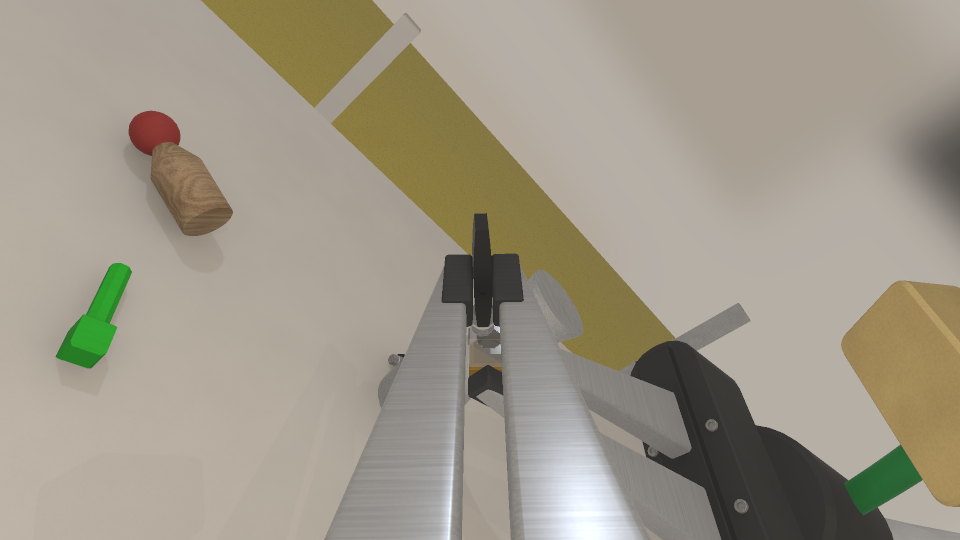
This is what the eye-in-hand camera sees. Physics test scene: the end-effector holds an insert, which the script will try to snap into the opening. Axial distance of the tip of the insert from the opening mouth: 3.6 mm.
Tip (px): (482, 330)
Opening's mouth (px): (489, 338)
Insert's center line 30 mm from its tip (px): (481, 243)
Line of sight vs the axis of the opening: 39°
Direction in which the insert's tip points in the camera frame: [0.01, 0.81, 0.58]
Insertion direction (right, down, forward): [-0.03, 0.73, 0.69]
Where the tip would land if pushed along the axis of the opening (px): (482, 338)
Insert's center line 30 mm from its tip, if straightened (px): (486, 253)
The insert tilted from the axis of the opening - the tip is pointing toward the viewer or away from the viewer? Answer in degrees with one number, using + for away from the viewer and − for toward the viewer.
-8
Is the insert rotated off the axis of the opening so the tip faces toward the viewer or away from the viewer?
Toward
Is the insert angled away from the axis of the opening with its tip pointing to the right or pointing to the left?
Right
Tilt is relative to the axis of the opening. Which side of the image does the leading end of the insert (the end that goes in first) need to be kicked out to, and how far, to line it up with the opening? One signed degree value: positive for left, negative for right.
2°
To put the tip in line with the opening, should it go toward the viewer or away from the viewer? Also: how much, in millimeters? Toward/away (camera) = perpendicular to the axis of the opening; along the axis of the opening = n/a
Away, 0.2 mm
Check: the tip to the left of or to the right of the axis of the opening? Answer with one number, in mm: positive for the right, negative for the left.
-1.9
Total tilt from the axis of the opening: 8°
